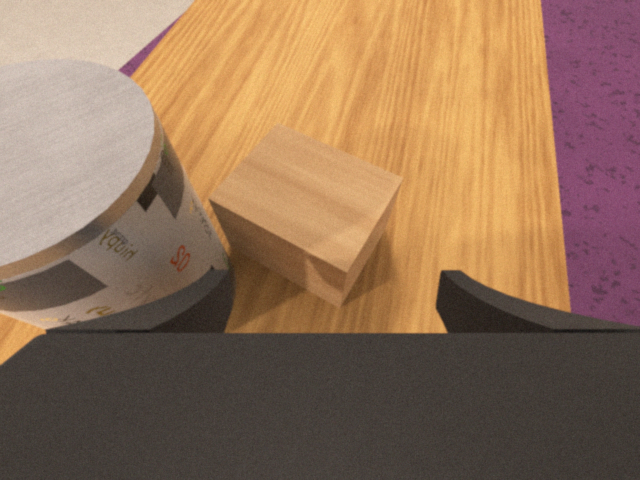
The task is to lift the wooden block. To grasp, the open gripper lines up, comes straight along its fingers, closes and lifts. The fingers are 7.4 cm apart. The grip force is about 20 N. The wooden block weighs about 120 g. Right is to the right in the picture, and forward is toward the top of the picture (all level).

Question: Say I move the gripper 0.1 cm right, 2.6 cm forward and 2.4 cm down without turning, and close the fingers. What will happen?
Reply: It slips out as the fingers close.

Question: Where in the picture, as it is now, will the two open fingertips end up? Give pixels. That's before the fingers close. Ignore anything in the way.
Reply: (252, 252) and (415, 252)

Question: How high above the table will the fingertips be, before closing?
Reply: 3.8 cm

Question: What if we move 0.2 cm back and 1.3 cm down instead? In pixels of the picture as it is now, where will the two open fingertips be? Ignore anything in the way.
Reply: (237, 304) and (428, 304)

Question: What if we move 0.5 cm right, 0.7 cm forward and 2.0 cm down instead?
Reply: (255, 290) and (432, 290)

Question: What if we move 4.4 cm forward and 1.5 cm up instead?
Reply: (237, 164) and (431, 165)

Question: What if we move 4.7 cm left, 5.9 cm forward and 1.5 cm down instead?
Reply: (153, 182) and (308, 183)
